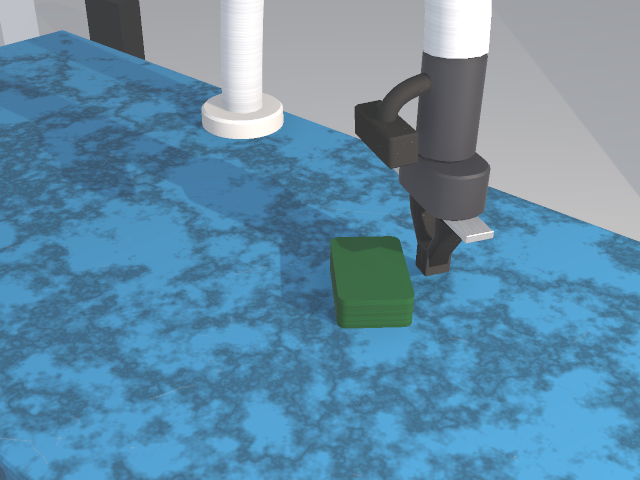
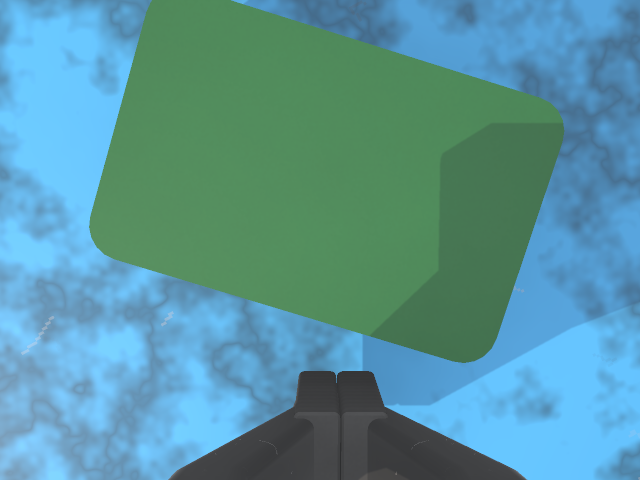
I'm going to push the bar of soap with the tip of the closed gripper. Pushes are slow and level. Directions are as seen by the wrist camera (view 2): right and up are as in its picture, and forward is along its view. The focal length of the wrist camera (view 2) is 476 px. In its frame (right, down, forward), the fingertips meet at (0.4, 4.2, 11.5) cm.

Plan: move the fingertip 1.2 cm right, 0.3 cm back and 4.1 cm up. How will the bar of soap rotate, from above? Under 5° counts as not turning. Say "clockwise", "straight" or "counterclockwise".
counterclockwise
